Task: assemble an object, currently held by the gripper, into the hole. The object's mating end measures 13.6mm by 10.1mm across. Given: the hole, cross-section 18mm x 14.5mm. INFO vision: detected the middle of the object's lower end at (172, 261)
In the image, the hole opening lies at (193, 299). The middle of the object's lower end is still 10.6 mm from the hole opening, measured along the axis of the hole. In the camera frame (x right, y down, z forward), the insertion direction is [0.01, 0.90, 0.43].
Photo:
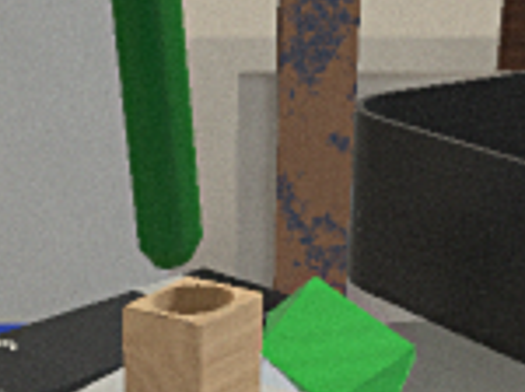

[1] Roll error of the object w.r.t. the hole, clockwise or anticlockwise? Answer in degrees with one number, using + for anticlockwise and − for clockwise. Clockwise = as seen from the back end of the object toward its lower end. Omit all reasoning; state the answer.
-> +1

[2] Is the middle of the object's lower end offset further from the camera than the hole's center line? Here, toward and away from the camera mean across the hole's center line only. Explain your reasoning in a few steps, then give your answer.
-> Lower end at (172, 261), hole at (193, 299)
Gap along the axis ≈ 10.6 mm
Pushed straight in, it lands at (173, 314)
Its miss has a component of 14.9 px nearer to the camera
Scale that way ≈ 1.78 px/mm
Offset = 14.9 / 1.78 = 8.4 mm
Final answer: no

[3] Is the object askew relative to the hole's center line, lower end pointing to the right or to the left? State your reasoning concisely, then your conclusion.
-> Lower end at (172, 261)
30 mm back along its center line: (157, 104)
If it were straight, that would be at (172, 101)
The difference has a component of 14.9 px to the left
At about 5.58 px/mm, that's 14.9 / 5.58 = 2.7 mm
Its back end leans asin(2.7 / 30) = 5° that way, so its lower end points to the right
Final answer: right

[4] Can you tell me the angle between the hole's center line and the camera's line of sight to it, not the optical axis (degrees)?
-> 70

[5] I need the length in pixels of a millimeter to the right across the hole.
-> 5.1
